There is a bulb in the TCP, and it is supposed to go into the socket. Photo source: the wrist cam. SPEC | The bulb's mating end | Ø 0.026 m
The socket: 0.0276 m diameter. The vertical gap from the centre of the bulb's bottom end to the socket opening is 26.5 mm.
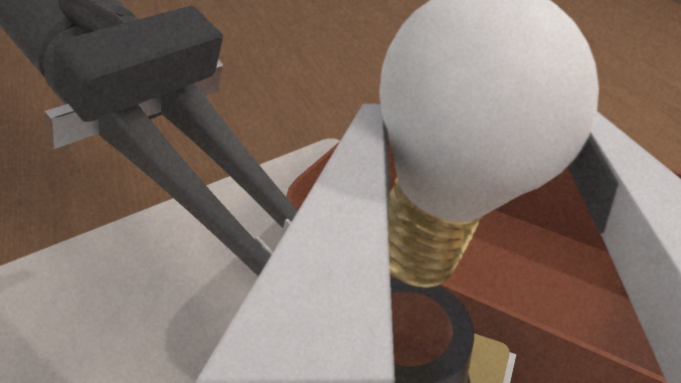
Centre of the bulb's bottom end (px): [413, 254]
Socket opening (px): [407, 326]
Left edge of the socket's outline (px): [363, 322]
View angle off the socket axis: 39°
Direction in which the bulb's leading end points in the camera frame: [-0.30, 0.82, 0.49]
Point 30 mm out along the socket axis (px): [413, 255]
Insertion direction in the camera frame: [-0.05, 0.86, 0.51]
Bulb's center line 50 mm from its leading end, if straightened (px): [425, 107]
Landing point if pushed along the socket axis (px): [407, 316]
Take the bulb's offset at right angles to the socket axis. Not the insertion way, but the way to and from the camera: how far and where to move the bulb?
4.0 mm closer to the camera
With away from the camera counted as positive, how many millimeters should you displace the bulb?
-4.0 mm
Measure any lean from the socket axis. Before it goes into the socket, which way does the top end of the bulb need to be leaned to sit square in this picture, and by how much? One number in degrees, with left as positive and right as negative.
15°
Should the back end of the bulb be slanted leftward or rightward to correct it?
It should be slanted leftward.
